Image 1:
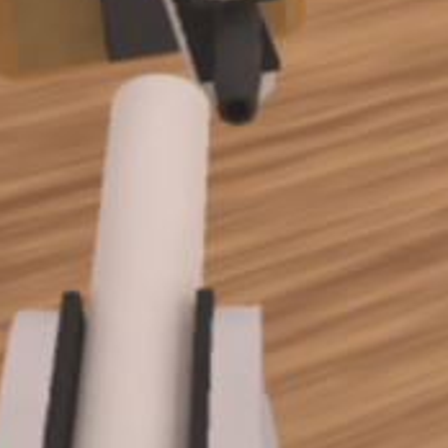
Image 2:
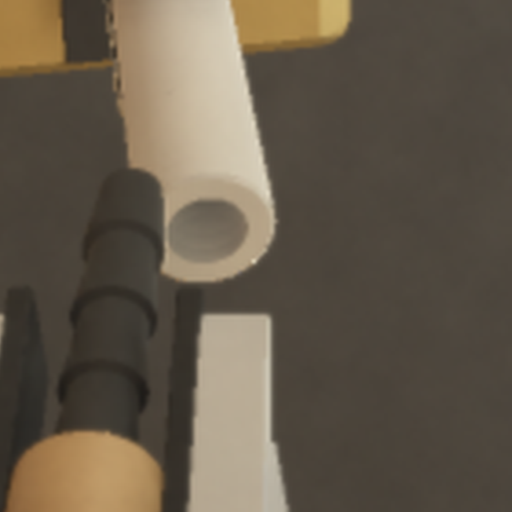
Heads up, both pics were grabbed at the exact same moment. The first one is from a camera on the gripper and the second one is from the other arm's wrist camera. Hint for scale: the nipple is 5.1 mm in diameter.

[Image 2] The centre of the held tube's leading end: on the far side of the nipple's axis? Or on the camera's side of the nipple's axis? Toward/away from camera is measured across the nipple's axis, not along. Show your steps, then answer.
Image 2: leading end at (207, 231), nipple at (131, 192)
Image 1: leading end at (161, 105), nipple at (236, 110)
Let g be the gap along the axis, d the offset away from image 2's camera, and s the offset to the right in image 2
s ≈ 5.2 mm
In image 2 it looks -1.9 mm out along the axis: 0.65 g - 0.76 d + 0.02 s = -1.9
In image 1 it looks -7.3 mm across the axis (right is positive): -0.98 d - 0.19 s = -7.3
Solving: g = 4.4 mm, d = 6.4 mm
Answer: far side
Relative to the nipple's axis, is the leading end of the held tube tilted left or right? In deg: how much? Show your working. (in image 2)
Leading end at (207, 231)
20 mm back along its center line: (179, 60)
If it were straight, that would be at (223, 55)
The difference has a component of 42.4 px left
At about 13.08 px/mm, that's 42.4 / 13.08 = 3.2 mm
Its back end leans asin(3.2 / 20) = 9° that way, so its leading end points right
Answer: 9° right
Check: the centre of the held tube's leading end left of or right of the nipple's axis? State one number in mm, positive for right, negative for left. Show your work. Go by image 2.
Leading end at (207, 231), nipple at (131, 192)
Gap along the axis ≈ 4.4 mm
Pushed straight on, it lands at (203, 276)
Its miss has a component of 80.6 px right
Scale that way ≈ 15.51 px/mm
Offset = 80.6 / 15.51 = 5.2 mm
Answer: 5.2
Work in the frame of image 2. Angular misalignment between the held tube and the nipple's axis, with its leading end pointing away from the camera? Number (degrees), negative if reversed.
-2
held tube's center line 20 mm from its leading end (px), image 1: (147, 280)
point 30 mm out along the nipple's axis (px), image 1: (232, 339)
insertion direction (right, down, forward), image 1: [-0.02, -0.53, 0.85]
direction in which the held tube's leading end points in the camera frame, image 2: [0.17, 0.45, -0.88]
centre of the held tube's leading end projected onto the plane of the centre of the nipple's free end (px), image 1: (163, 77)
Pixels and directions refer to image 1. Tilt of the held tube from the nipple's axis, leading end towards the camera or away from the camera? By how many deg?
10° towards
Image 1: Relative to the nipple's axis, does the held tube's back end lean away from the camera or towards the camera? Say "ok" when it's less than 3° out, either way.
away
